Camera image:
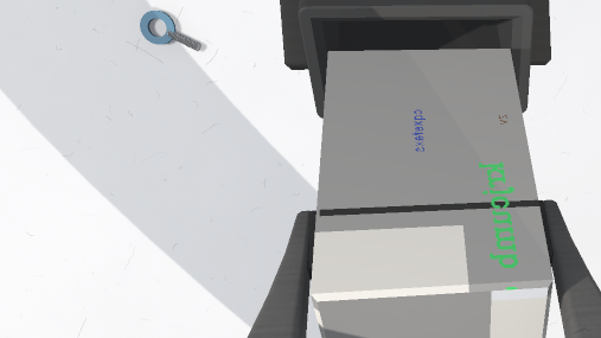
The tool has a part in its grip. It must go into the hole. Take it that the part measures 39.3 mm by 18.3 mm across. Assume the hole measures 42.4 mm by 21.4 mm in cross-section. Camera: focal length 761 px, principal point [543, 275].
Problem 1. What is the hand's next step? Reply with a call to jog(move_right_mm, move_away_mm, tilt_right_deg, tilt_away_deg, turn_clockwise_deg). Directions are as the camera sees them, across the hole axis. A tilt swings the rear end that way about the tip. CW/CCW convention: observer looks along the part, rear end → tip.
jog(0.0, 0.0, 0, 0, 0)
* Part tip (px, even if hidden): [422, 82]
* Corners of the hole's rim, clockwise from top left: [321, 26], [513, 24], [510, 100], [334, 105]
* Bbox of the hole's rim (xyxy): [321, 24, 513, 105]
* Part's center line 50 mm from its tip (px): [432, 244]
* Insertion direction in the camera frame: [-0.14, -0.77, 0.63]
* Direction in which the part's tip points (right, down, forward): [-0.14, -0.77, 0.63]
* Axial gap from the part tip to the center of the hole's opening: 6.3 mm
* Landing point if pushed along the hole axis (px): [421, 65]
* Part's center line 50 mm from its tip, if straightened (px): [432, 244]
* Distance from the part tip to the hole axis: 0.0 mm
